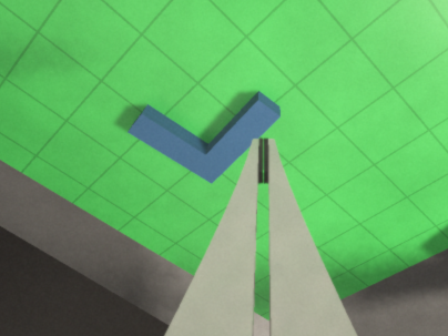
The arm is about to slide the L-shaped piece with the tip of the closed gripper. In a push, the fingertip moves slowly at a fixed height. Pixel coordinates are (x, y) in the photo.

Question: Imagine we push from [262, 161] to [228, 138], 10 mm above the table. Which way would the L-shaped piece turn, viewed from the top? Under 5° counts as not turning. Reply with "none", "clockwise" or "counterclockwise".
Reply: counterclockwise
